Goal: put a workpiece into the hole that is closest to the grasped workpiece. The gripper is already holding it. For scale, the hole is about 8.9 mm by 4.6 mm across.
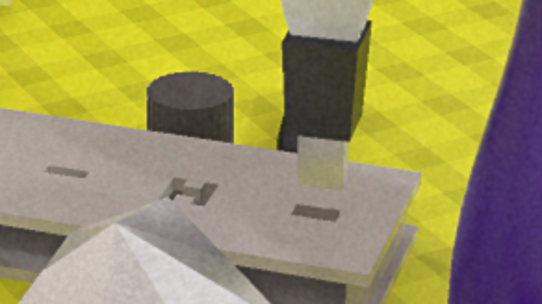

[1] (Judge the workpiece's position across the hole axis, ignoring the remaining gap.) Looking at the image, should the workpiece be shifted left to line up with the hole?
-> Yes
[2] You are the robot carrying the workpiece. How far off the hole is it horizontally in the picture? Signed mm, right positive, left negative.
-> +1.0 mm
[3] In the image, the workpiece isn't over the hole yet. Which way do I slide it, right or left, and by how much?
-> Left, 1.0 mm
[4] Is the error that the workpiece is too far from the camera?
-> No
